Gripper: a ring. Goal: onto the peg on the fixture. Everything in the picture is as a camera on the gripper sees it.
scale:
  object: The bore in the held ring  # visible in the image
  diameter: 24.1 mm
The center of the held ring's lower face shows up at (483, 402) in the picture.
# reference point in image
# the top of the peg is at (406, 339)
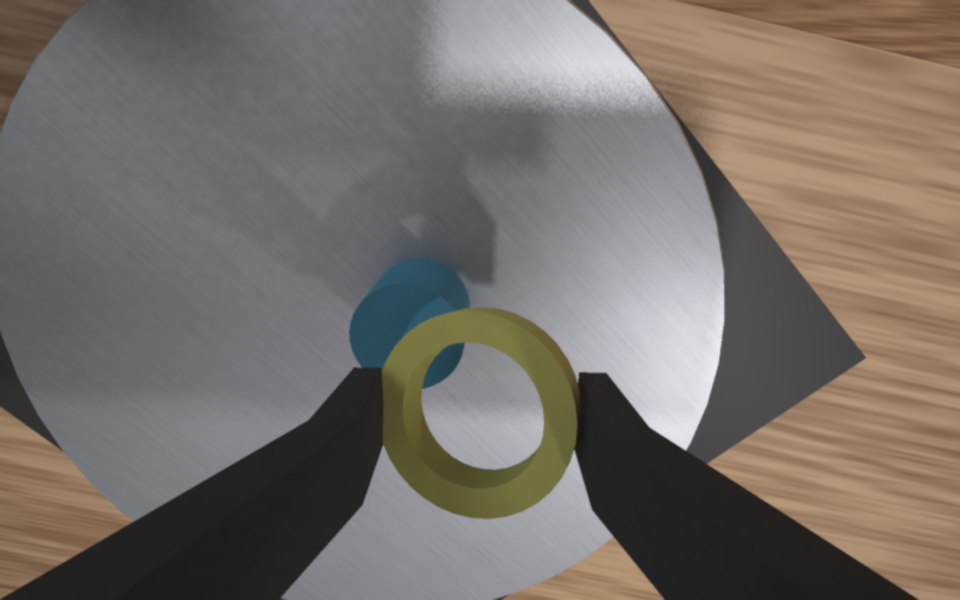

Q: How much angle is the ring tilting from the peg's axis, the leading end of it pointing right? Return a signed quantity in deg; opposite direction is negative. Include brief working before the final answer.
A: Leading end at (483, 402)
10 mm back along its center line: (465, 420)
If it were straight, that would be at (482, 436)
The difference has a component of 19.5 px left
At about 6.31 px/mm, that's 19.5 / 6.31 = 3.1 mm
Its back end leans asin(3.1 / 10) = 18° that way, so its leading end points right
Answer: 18
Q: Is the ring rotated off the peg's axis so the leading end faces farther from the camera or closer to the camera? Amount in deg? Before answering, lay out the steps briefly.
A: Leading end at (483, 402)
10 mm back along its center line: (465, 420)
If it were straight, that would be at (482, 436)
The difference has a component of 10.0 px closer to the camera
At about 5.44 px/mm, that's 10.0 / 5.44 = 1.8 mm
Its back end leans asin(1.8 / 10) = 10° that way, so its leading end points farther from the camera
Answer: 10 degrees farther
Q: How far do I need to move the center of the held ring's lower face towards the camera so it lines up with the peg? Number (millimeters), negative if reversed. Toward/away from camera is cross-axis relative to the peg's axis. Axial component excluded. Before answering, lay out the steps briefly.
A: Leading end at (483, 402), peg at (406, 339)
Gap along the axis ≈ 12.6 mm
Pushed straight on, it lands at (485, 369)
Its miss has a component of 12.4 px farther from the camera
Scale that way ≈ 4.51 px/mm
Offset = 12.4 / 4.51 = 2.7 mm
Answer: 2.7
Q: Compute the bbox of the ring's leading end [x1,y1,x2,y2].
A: [396, 307, 581, 496]
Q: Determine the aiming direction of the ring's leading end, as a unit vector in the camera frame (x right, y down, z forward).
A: [0.29, -0.07, 0.95]
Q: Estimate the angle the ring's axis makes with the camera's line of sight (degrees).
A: 23
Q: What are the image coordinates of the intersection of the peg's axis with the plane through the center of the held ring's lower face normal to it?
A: (393, 368)
